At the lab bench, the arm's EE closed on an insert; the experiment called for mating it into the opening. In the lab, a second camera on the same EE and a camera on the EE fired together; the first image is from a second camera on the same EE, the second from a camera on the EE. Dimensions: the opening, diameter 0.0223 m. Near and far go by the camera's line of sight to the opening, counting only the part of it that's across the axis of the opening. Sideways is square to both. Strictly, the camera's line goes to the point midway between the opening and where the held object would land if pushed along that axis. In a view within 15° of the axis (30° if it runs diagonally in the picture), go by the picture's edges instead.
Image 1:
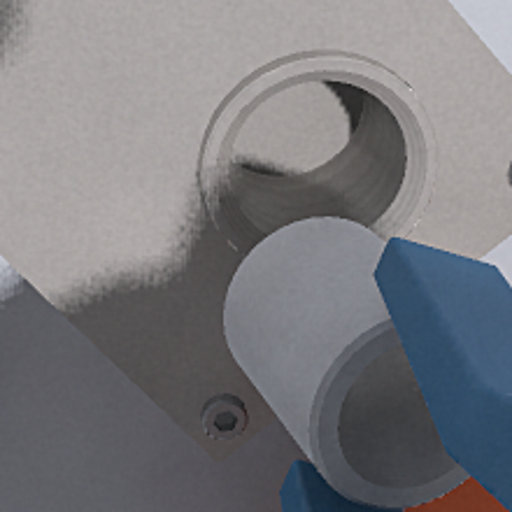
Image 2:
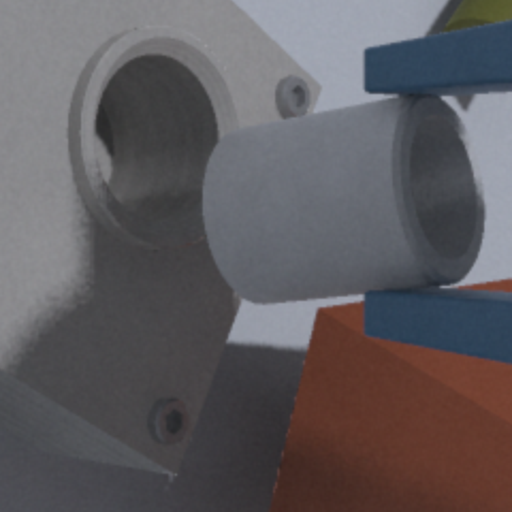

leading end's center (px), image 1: (313, 305)
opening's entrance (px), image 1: (321, 171)
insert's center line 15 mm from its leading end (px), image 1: (369, 365)
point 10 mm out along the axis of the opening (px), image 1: (339, 205)
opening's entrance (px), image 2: (169, 137)
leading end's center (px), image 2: (255, 215)
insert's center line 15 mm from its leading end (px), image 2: (362, 199)
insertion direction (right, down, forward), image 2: [-0.69, 0.03, 0.72]
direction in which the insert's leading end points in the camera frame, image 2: [-0.80, 0.14, 0.59]
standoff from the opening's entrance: 0.0157 m
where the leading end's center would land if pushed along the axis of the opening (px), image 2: (167, 217)
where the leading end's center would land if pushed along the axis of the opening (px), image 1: (287, 244)
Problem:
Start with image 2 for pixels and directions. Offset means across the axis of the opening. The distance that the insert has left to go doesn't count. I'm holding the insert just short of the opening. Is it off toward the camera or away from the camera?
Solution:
It's off toward the camera.
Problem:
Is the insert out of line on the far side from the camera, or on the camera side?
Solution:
On the camera side, 1.1 mm.
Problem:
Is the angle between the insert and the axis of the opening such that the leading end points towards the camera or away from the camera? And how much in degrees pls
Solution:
10° towards
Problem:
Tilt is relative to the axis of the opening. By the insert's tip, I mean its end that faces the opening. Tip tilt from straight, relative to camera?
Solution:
10° toward the camera.
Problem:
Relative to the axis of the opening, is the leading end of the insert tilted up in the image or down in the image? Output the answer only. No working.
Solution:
down
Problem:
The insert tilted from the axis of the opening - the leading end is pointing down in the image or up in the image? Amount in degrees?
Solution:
6° down
